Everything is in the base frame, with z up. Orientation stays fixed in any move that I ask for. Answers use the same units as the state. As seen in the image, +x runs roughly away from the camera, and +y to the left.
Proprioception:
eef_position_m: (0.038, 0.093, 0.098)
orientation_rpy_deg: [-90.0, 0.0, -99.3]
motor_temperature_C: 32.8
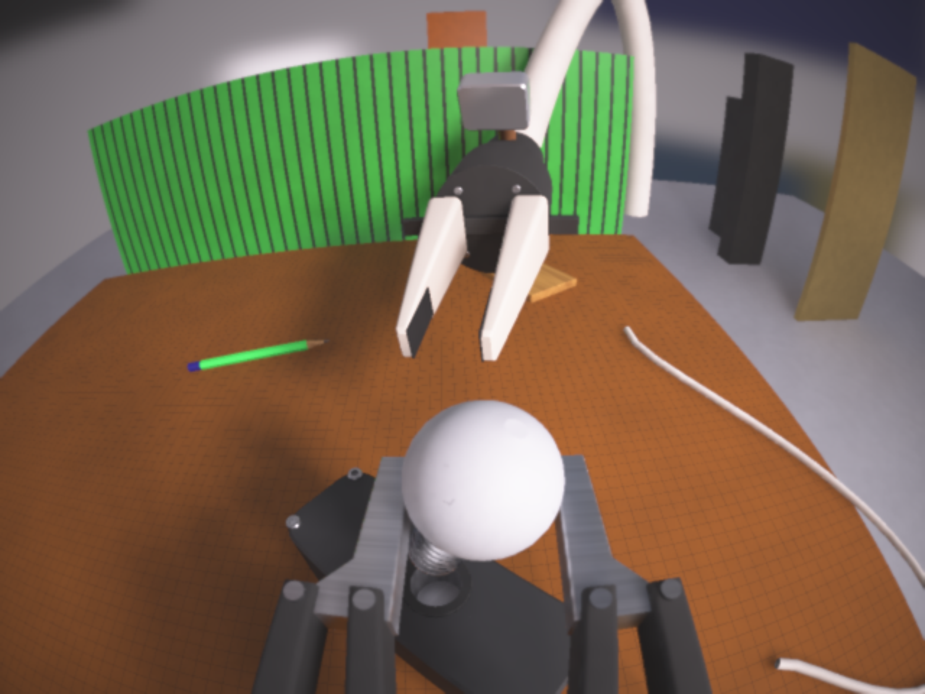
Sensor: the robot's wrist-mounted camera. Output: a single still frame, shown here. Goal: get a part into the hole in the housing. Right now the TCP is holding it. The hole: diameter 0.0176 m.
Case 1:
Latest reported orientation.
[-90.0, 0.0, -99.3]
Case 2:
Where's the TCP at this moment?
(0.038, 0.093, 0.098)
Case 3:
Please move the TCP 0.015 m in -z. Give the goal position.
(0.038, 0.093, 0.083)
